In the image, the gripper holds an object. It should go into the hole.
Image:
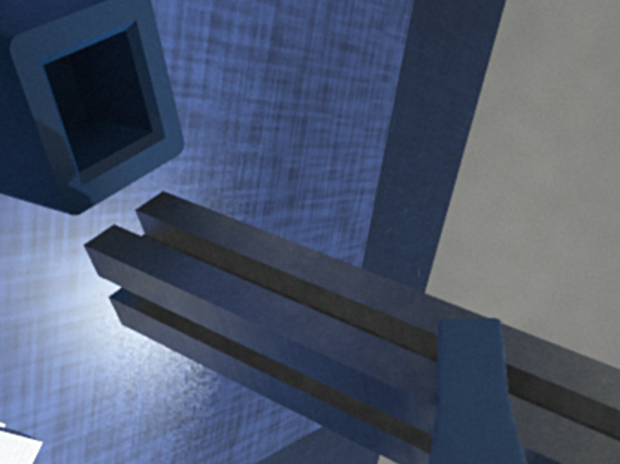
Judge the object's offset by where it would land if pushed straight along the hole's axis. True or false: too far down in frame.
True
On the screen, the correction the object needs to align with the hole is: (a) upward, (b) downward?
(a) upward
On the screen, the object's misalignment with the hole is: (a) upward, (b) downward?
(b) downward
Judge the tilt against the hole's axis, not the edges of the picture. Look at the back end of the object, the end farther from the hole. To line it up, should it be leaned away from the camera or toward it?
Away
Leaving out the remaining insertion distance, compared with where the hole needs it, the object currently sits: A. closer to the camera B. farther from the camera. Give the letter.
B
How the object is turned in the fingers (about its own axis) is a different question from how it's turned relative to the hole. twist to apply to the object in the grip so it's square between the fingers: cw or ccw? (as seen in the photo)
cw
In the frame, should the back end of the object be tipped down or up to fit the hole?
up
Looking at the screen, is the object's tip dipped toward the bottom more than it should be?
No
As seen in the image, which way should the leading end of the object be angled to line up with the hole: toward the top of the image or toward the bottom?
bottom
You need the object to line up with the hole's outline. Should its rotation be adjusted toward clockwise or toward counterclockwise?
It should be adjusted toward clockwise.
